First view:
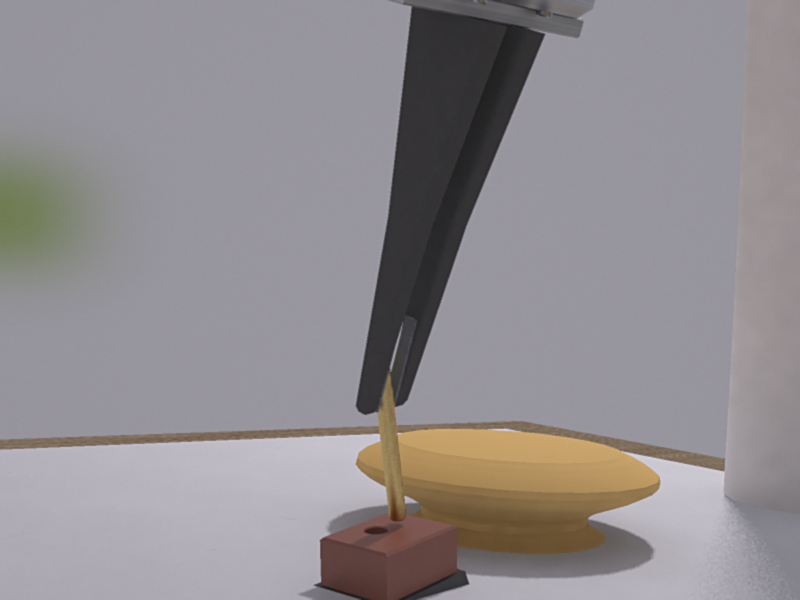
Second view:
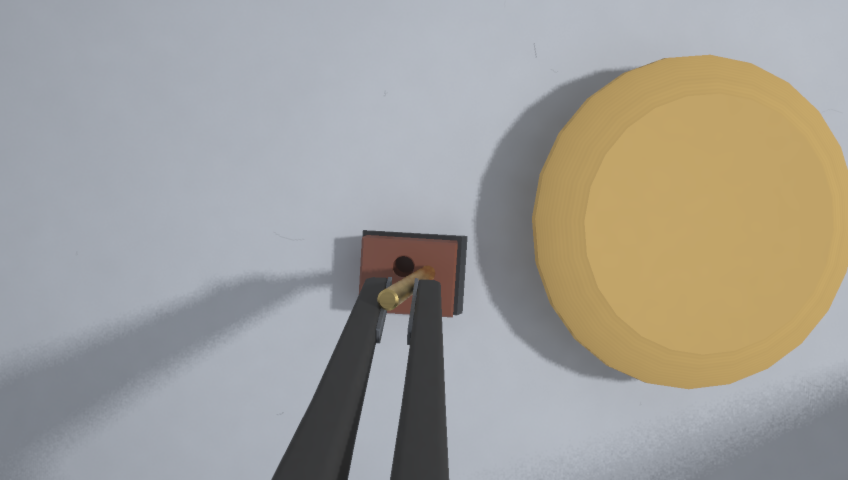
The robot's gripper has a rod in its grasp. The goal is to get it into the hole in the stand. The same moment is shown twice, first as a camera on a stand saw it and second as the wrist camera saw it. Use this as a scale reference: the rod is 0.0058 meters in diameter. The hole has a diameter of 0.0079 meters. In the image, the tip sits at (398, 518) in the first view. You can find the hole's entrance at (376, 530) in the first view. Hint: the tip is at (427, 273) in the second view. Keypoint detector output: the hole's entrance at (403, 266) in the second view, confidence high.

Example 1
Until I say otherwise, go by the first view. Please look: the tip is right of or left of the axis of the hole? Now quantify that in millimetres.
7.2 mm right
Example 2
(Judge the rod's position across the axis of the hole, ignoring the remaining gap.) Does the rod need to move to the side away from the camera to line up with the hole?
No
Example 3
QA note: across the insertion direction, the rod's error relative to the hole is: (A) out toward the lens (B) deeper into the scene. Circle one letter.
B
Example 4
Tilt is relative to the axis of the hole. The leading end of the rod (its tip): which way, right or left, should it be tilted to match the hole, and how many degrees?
Left, 4.9°
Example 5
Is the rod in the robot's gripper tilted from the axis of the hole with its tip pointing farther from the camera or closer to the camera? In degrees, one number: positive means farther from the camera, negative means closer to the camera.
+6.4
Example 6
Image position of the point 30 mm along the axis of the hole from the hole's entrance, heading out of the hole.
(374, 439)
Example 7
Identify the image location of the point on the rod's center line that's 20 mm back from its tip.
(391, 461)
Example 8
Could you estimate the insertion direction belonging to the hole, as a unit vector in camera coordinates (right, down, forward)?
[0.02, 0.99, 0.10]
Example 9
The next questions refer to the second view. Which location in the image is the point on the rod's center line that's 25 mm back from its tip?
(414, 282)
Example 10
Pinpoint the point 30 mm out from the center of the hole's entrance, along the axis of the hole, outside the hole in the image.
(396, 277)
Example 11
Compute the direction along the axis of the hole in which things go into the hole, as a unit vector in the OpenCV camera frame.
[0.04, -0.05, 1.00]
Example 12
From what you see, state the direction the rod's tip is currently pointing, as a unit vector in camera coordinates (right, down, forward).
[0.17, -0.05, 0.98]
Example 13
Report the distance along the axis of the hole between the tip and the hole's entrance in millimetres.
1.7 mm
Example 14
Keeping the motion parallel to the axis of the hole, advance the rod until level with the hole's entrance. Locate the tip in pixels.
(428, 272)
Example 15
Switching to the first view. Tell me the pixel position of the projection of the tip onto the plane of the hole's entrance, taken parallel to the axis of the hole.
(398, 523)
